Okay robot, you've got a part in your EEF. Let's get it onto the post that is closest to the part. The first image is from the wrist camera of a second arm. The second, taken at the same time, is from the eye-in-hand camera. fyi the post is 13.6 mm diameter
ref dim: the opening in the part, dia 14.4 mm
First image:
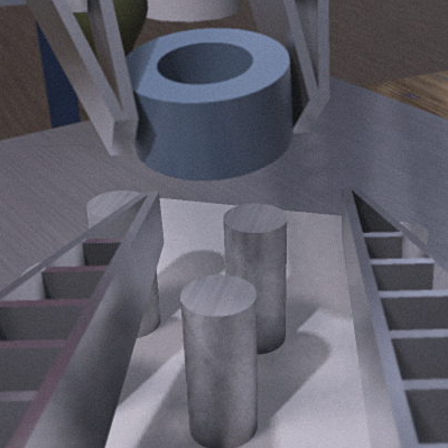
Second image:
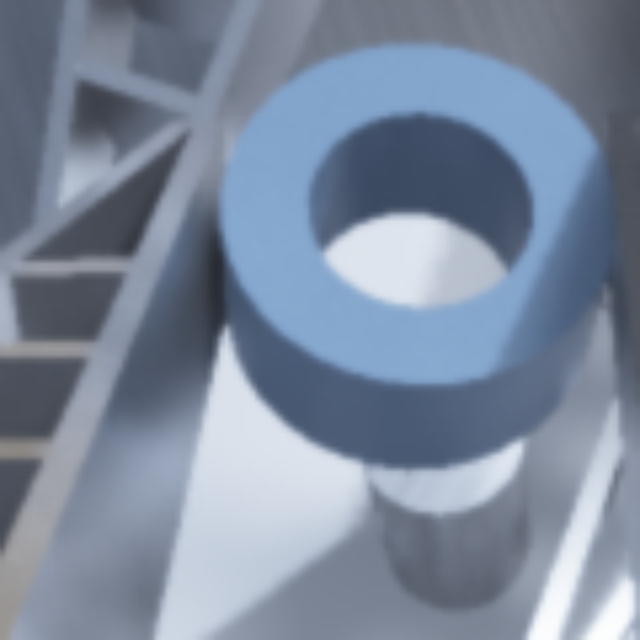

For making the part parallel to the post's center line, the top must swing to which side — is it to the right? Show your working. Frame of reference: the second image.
Lower end at (411, 305)
10 mm back along its center line: (419, 231)
If it were straight, that would be at (401, 248)
The difference has a component of 19.7 px to the right
At about 15.44 px/mm, that's 19.7 / 15.44 = 1.3 mm
Its top leans asin(1.3 / 10) = 7° that way, so its lower end points to the left
Final answer: No
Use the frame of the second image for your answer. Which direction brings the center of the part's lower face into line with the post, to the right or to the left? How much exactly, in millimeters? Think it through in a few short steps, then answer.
Lower end at (411, 305), post at (440, 433)
Gap along the axis ≈ 29.7 mm
Pushed straight on, it lands at (434, 440)
Its miss has a component of 7.1 px to the left
Scale that way ≈ 12.39 px/mm
Offset = 7.1 / 12.39 = 0.6 mm
Final answer: 0.6 mm right
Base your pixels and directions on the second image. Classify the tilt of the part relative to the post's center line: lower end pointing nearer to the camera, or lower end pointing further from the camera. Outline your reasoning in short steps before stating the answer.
Lower end at (411, 305)
10 mm back along its center line: (419, 231)
If it were straight, that would be at (401, 248)
The difference has a component of 14.4 px further from the camera
At about 14.11 px/mm, that's 14.4 / 14.11 = 1.0 mm
Its top leans asin(1.0 / 10) = 6° that way, so its lower end points nearer to the camera
Final answer: Nearer
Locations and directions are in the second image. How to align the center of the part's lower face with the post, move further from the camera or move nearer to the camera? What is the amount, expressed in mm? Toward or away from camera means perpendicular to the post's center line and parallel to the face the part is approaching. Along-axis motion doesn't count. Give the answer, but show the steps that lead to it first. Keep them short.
The second image: lower end at (411, 305), post at (440, 433)
The first image: lower end at (214, 138), post at (218, 294)
Let g be the gap along the axis, d the offset away from the second image's camera, and s the offset to the right in the second image
s ≈ -0.6 mm
In the second image it looks 9.0 mm out along the axis: 0.32 g + 0.95 d = 9.0
In the first image it looks 25.2 mm out along the axis: 0.83 g - 0.5 d - 0.22 s = 25.2
Solving: g = 29.9 mm, d = -0.6 mm
Final answer: 0.6 mm further
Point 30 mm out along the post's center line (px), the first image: (212, 137)
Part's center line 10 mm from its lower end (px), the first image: (207, 80)
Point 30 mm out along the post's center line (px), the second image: (418, 294)
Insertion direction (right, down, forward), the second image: [-0.02, 0.36, 0.93]
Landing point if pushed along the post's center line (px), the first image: (220, 292)
